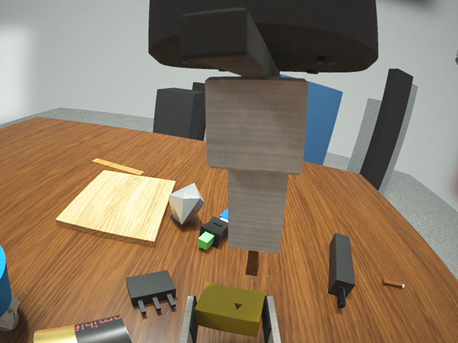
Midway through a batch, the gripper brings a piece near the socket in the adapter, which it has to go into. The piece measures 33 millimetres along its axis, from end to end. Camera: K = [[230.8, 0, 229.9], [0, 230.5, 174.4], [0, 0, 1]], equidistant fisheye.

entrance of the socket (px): (238, 305)
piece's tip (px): (251, 276)
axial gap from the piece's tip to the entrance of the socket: 15.7 mm
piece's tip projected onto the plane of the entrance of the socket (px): (250, 296)
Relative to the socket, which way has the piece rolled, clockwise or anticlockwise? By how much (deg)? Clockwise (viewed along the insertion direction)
Can't tell exactly from this view: probably between 28 degrees clockwise and 11 degrees anticlockwise. I'd look again from closer, or from another side.
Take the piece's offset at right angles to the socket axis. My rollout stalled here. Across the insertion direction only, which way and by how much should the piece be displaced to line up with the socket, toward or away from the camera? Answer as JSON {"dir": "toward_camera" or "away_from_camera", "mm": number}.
{"dir": "toward_camera", "mm": 6.3}
